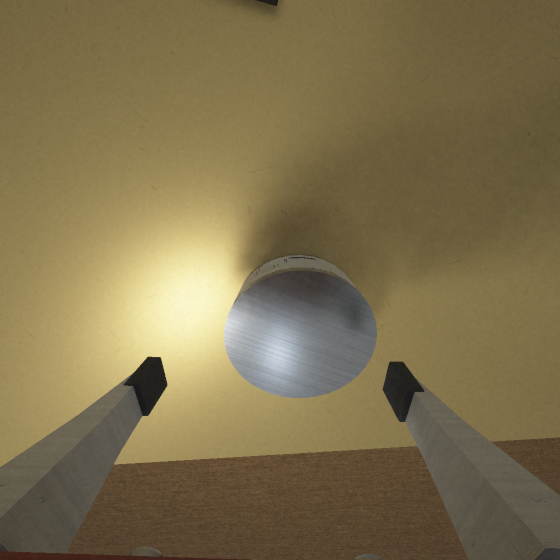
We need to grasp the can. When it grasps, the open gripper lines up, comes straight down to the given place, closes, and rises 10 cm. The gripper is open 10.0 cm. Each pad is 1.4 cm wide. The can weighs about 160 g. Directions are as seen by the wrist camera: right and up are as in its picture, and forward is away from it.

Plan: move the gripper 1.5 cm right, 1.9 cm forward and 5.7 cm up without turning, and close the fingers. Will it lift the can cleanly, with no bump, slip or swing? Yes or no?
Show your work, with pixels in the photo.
Open fingertips: [211, 252] and [394, 254]
Their height above the table: 2.0 cm
Way in: clear.
The fingers overlap it by 1.5 cm from their tips.
They only catch its edge, so the first finger pushes it aside.
Answer: No
